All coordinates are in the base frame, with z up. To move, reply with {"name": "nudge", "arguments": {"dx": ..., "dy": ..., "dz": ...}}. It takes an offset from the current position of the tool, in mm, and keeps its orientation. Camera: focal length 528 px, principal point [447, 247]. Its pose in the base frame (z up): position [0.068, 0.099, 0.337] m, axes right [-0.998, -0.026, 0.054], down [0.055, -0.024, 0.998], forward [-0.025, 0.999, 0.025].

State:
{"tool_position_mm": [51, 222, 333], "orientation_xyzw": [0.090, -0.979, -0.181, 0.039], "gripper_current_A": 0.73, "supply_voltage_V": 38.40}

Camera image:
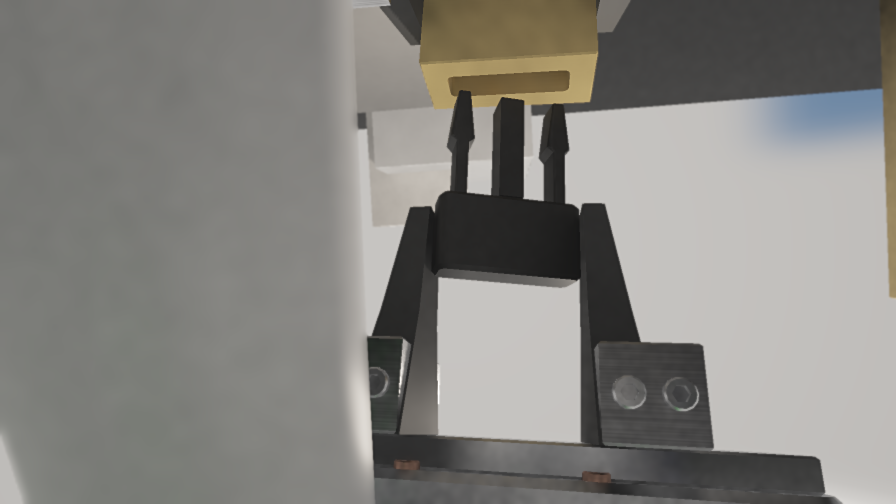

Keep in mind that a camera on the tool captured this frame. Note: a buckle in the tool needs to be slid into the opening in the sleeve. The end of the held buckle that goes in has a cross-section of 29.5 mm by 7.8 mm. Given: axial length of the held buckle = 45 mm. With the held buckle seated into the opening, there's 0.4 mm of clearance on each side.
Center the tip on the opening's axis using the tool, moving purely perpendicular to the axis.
{"name": "nudge", "arguments": {"dx": 0, "dy": -1, "dz": 0}}
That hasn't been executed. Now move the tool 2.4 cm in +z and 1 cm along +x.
{"name": "nudge", "arguments": {"dx": 10, "dy": 0, "dz": 24}}
